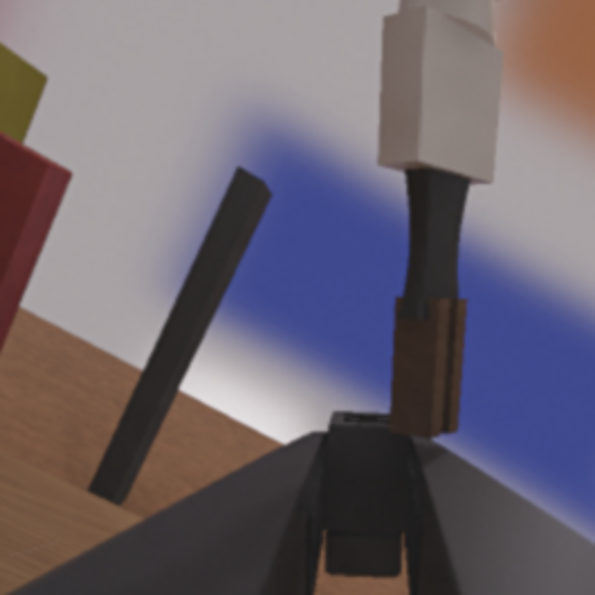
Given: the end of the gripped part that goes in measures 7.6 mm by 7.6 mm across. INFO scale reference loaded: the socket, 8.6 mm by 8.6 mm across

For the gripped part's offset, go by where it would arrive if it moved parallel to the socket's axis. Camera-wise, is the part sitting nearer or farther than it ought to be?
nearer
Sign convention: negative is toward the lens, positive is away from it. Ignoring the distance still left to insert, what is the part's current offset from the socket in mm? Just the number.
-10
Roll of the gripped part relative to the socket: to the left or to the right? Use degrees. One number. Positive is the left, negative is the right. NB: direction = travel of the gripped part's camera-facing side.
+38
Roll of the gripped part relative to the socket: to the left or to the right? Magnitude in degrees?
Left, 38°
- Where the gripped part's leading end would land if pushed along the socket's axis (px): (423, 433)
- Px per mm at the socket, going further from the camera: 1.1
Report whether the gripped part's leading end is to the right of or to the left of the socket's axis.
Right
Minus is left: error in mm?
9 mm
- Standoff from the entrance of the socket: 0 mm
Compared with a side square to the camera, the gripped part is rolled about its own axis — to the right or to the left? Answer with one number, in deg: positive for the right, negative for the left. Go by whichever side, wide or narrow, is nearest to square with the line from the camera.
-33
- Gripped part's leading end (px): (423, 432)
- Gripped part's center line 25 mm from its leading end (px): (433, 259)
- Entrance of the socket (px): (369, 418)
